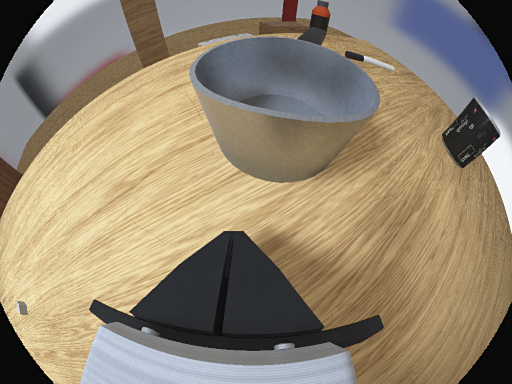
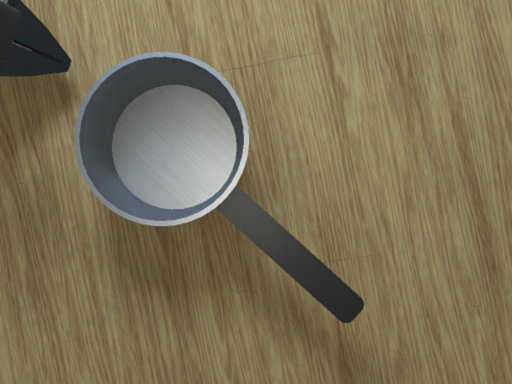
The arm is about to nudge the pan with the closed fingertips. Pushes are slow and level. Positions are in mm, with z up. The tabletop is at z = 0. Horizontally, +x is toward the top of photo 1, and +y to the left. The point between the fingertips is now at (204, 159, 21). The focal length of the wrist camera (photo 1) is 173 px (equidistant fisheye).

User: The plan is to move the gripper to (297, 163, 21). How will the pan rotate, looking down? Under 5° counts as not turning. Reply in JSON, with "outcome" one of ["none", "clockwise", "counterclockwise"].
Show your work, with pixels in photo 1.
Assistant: The push goes from (234, 237) to (237, 113).
In photo 1, it goes mostly up.
The center of mass is at (285, 99). Projected to the push's height, it's at (284, 106).
The push's line passes left of the center of mass.
Pushing up, left of the center of mass, turns it clockwise.
Answer: {"outcome": "clockwise"}
